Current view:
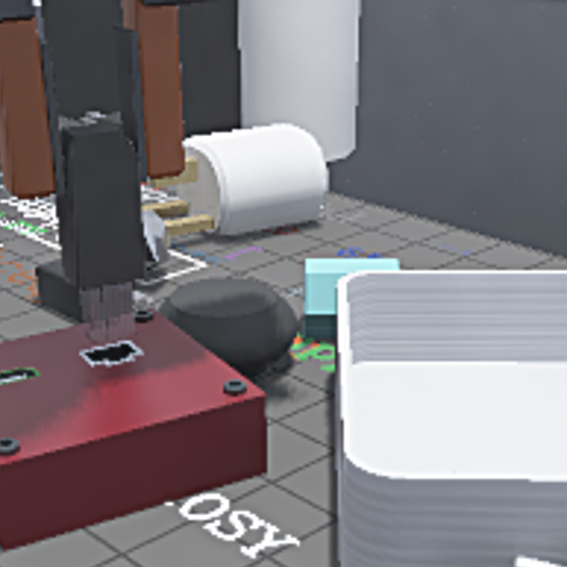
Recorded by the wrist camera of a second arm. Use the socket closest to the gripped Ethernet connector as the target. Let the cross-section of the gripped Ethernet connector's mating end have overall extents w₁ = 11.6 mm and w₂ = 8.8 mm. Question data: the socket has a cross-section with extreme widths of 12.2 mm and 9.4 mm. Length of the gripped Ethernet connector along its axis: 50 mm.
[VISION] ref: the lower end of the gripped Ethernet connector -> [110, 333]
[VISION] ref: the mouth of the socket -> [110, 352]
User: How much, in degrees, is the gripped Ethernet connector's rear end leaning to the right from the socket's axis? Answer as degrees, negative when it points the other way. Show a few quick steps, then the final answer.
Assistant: Tip at [110, 333]
50 mm back along its center line: [91, 130]
If it were straight, that would be at [92, 130]
The difference has a component of 1.6 px to the left
At about 4.37 px/mm, that's 1.6 / 4.37 = 0.4 mm
Its rear end leans asin(0.4 / 50) = 0° that way
Answer: 0
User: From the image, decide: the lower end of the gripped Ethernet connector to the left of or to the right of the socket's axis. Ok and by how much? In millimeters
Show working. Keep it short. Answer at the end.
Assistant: Tip at [110, 333], socket at [110, 352]
Gap along the axis ≈ 5.7 mm
Pushed straight in, it lands at [112, 354]
Its miss has a component of 1.3 px to the right
Scale that way ≈ 3.91 px/mm
Offset = 1.3 / 3.91 = 0.3 mm
Answer: 0.3 mm right
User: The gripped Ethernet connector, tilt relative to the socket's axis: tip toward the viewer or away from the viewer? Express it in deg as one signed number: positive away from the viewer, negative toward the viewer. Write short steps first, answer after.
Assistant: If it were straight, the gripped Ethernet connector would be seen about 67° from end-on
It's seen about 67° from end-on
Its rear end leans 67 - 67 = 0°
Answer: 0
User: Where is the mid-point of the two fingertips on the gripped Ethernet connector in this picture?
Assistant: [96, 185]
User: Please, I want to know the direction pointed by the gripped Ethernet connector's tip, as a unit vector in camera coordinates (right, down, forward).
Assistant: [0.03, 0.84, 0.54]
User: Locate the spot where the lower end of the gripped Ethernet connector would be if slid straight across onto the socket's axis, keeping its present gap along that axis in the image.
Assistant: [109, 332]
